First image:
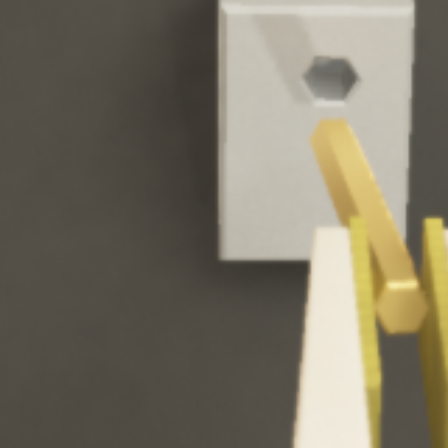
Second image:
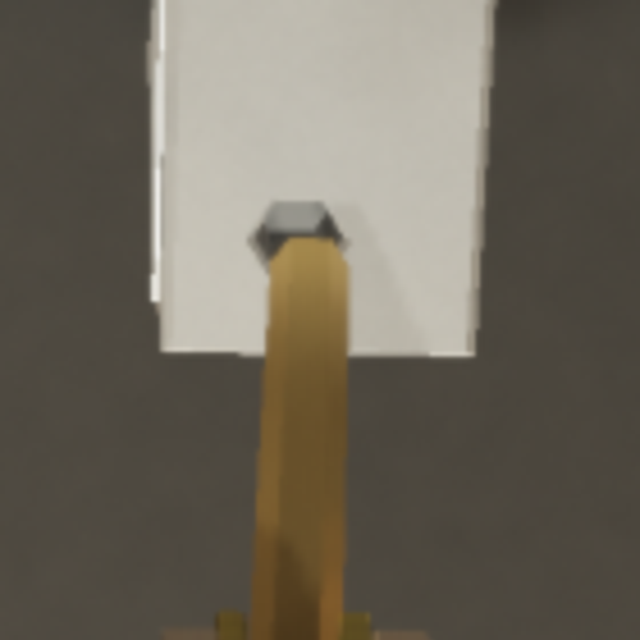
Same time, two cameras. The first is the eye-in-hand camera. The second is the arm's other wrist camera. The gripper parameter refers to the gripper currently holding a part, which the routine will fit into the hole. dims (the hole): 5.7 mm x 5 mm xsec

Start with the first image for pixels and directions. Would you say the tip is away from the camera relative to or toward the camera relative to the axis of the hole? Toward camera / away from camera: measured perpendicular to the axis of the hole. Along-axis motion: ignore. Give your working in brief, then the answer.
The first image: tip at [332, 138], hole at [330, 81]
The second image: tip at [310, 261], hole at [299, 240]
Let g be the gap along the axis, d the offset away from the first image's camera, and s the offset to the right in the first image
s ≈ -0.3 mm
In the first image it looks 5.6 mm out along the axis: 0.51 g + 0.86 d = 5.6
In the second image it looks 1.3 mm out along the axis: 0.48 g - 0.88 d - 0.08 s = 1.3
Solving: g = 7.0 mm, d = 2.4 mm
Answer: away

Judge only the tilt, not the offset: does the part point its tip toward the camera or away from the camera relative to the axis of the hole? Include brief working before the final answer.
Tip at [332, 138]
30 mm back along its center line: [381, 256]
If it were straight, that would be at [346, 333]
The difference has a component of 67.6 px toward the camera
At about 9.96 px/mm, that's 67.6 / 9.96 = 6.8 mm
Its rear end leans asin(6.8 / 30) = 13° that way, so its tip points away from the camera
Answer: away

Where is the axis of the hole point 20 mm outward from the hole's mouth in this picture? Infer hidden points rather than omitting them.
[338, 193]

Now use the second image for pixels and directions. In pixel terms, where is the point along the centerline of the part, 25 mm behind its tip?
[297, 580]

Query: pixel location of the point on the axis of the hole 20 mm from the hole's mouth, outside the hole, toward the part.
[325, 409]

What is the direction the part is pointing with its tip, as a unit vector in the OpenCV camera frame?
[0.11, -0.50, 0.86]

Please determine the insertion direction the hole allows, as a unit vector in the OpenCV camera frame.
[0.01, -0.29, 0.96]

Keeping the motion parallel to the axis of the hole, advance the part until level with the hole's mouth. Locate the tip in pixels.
[301, 207]

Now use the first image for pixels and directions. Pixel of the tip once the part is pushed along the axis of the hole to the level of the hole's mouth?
[329, 100]

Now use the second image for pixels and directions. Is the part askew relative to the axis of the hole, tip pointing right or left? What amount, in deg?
right, 8 deg

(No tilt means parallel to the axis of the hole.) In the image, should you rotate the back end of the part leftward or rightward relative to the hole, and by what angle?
Rightward, 8°
